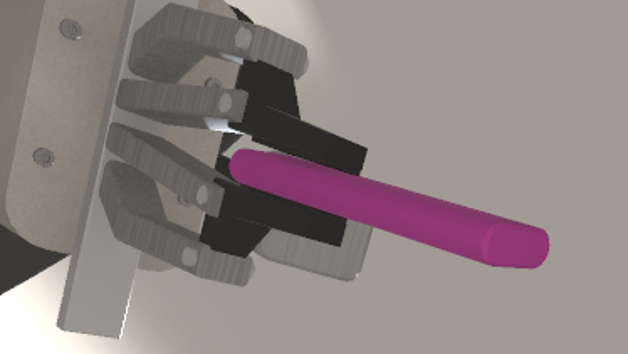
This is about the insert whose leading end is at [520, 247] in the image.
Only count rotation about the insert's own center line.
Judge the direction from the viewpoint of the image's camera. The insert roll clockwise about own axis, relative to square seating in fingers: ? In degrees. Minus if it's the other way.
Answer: -9
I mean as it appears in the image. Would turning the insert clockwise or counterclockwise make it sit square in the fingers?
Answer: Clockwise
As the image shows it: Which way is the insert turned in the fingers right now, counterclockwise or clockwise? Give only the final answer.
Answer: Counterclockwise
